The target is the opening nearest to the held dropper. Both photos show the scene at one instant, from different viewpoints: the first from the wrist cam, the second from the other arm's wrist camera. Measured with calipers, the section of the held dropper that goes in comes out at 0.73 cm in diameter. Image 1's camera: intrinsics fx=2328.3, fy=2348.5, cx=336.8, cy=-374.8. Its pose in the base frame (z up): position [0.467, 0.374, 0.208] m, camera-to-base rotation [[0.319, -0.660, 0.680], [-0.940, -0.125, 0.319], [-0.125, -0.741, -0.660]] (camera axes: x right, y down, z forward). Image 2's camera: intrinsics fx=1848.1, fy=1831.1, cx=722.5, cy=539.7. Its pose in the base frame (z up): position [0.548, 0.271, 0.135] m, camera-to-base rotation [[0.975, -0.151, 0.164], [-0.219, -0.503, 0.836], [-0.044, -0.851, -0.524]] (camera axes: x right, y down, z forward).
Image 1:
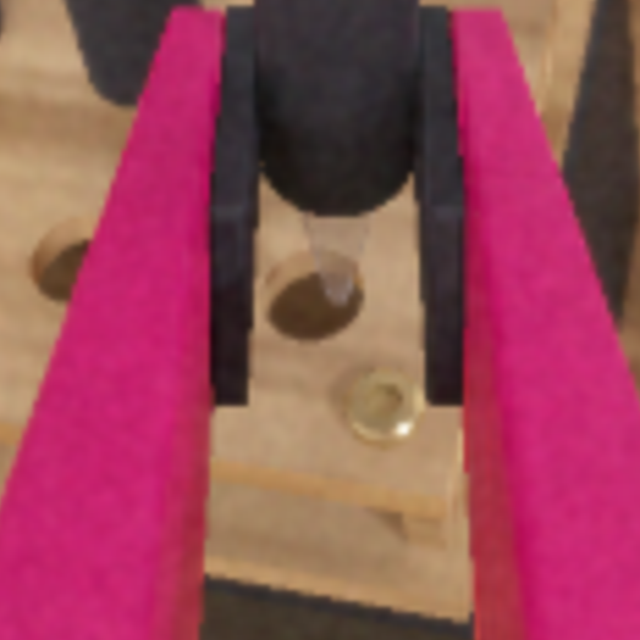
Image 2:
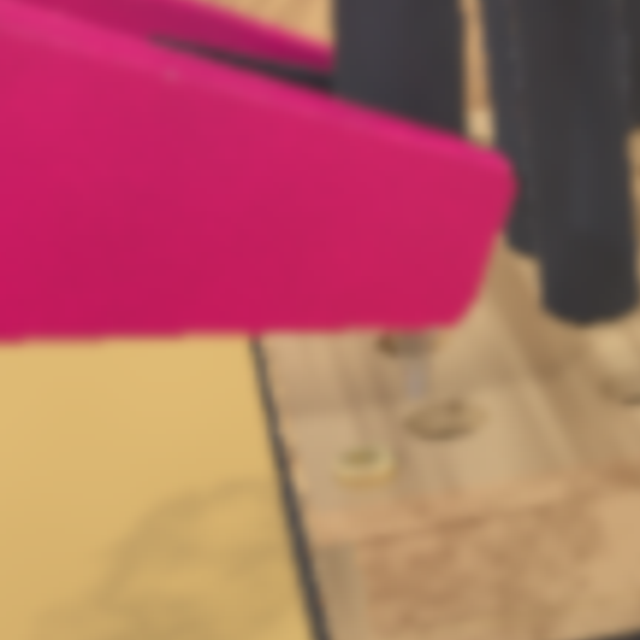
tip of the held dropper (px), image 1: (337, 295)
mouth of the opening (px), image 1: (312, 294)
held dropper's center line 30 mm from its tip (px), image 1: (337, 19)
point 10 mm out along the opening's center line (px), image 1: (294, 217)
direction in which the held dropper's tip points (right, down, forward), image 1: [0.00, 0.77, 0.64]
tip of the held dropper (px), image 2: (417, 394)
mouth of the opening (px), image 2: (446, 420)
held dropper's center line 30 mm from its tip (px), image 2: (401, 80)
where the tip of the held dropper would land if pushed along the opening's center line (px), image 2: (424, 440)
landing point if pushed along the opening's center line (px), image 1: (345, 331)

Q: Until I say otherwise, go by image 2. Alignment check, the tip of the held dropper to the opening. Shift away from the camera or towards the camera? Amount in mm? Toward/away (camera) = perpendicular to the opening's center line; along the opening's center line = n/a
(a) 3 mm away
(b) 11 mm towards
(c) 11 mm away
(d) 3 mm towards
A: a

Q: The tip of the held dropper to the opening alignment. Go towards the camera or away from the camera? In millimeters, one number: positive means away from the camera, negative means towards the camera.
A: 3

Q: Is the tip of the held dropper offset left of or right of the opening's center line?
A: left

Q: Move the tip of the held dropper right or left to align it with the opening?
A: right

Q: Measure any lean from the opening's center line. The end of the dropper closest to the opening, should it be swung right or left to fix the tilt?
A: It should be swung right.

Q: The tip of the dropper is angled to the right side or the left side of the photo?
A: It is angled to the left side.

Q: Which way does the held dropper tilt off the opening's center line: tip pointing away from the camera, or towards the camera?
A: away

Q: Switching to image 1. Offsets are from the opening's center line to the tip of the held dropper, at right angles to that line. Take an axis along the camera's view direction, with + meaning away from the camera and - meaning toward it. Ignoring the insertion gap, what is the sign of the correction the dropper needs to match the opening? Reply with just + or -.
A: +

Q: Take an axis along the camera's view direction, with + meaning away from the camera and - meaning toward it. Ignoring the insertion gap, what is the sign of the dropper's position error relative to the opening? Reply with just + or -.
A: -
